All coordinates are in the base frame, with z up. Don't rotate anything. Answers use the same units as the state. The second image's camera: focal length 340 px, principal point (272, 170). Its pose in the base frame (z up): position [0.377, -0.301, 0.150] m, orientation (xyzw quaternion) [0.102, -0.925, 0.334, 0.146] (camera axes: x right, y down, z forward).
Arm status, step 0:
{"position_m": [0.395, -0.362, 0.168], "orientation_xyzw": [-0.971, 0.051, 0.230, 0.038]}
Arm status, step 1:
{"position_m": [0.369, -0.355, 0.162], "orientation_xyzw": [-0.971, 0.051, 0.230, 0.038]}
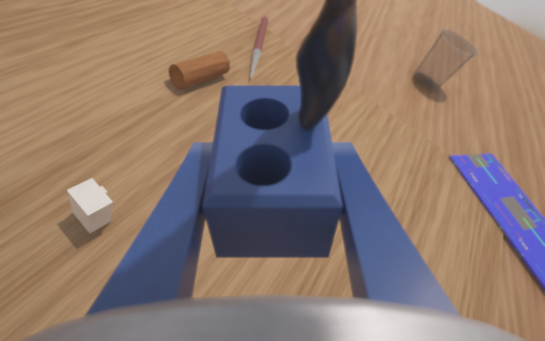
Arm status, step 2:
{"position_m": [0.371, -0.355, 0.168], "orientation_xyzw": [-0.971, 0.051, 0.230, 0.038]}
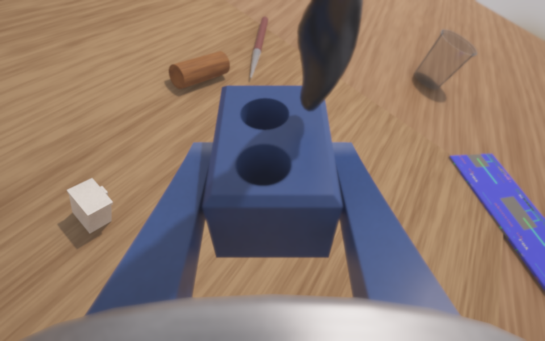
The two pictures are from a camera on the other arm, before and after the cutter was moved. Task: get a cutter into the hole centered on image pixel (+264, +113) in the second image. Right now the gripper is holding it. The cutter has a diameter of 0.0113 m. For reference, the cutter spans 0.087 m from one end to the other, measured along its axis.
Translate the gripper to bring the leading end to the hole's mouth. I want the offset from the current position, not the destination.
[0.007, -0.001, -0.011]
